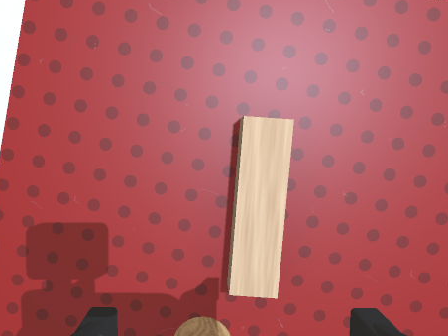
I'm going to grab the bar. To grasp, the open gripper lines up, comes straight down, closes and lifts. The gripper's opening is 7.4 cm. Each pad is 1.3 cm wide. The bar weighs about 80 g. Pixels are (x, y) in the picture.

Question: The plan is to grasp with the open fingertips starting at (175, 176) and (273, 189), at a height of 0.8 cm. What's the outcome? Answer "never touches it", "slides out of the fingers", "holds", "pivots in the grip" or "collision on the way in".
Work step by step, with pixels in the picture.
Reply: Way in: a finger hits the bar at (286, 204).
Answer: collision on the way in
